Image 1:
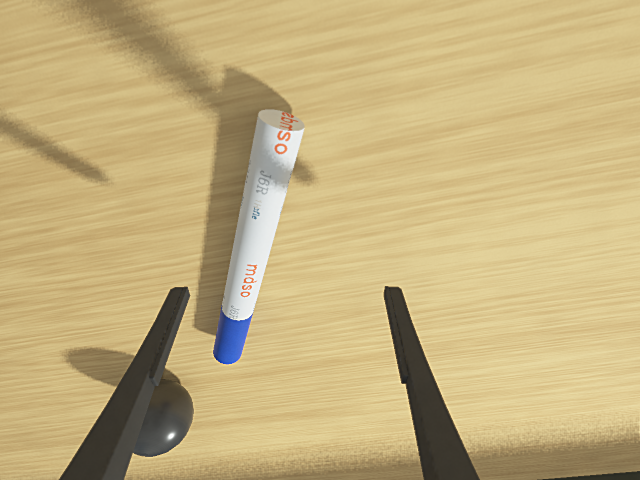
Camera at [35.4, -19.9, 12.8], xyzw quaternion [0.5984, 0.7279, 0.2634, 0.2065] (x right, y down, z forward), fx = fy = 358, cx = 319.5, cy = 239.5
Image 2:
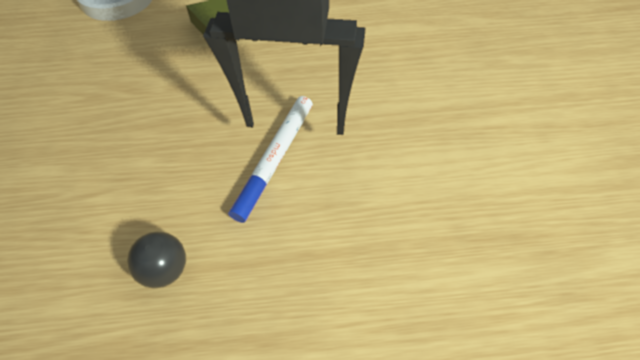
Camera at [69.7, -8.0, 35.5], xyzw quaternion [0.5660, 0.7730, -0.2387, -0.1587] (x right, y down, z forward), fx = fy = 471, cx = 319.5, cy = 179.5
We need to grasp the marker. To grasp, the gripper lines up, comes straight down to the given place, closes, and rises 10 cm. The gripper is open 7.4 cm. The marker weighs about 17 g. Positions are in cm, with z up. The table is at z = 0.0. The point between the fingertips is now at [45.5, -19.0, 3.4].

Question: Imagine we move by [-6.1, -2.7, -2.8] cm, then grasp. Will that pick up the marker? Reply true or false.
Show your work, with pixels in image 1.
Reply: Open fingertips: [121, 90] and [349, 91]
Their height above the table: 0.6 cm
Way in: clear.
Between the pads: nothing. They close 0.4 cm to the side of it.
Answer: false
